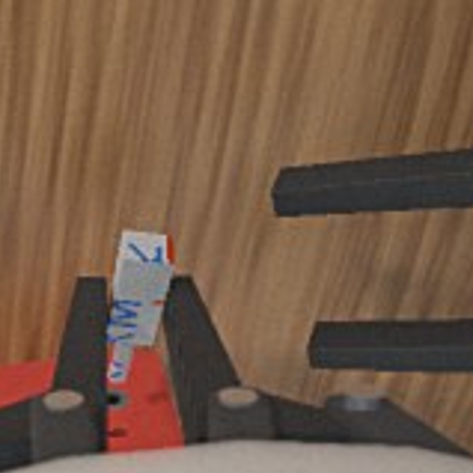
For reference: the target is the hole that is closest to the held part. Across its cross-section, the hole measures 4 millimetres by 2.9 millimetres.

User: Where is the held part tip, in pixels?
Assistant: [116, 378]
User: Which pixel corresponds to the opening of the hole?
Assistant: [118, 432]
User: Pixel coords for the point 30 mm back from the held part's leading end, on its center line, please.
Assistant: [143, 267]
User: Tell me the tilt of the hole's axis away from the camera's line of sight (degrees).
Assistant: 50.0 deg
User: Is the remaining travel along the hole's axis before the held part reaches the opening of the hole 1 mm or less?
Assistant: No
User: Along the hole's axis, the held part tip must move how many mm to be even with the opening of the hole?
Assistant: 11 mm
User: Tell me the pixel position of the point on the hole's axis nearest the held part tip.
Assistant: [117, 388]
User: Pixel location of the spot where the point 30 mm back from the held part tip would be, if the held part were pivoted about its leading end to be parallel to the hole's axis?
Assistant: [113, 242]
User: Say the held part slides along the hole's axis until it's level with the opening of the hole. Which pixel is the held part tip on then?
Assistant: [117, 422]
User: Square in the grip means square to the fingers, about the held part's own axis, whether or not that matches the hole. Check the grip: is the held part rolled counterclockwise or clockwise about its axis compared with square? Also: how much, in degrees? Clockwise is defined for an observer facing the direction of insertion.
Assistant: Unclear from this view: somewhere between 47.0 deg clockwise and 12.0 deg counterclockwise. A closer look or another angle would help.
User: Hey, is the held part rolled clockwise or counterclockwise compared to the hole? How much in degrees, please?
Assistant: Hard to tell from this view: somewhere between 39.0 deg clockwise and 20.0 deg counterclockwise. A closer look or another angle would help.
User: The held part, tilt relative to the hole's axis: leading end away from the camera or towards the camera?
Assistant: Away
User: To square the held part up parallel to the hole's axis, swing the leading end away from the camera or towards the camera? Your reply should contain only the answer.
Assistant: Towards
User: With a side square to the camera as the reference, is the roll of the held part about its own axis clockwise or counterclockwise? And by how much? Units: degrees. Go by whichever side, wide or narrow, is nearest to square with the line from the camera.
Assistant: Unclear from this view: probably between 19.0 deg clockwise and 41.0 deg counterclockwise. A closer look or another angle would help.
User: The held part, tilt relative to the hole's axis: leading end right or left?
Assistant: Left
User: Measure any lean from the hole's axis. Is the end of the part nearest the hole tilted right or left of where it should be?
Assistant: left
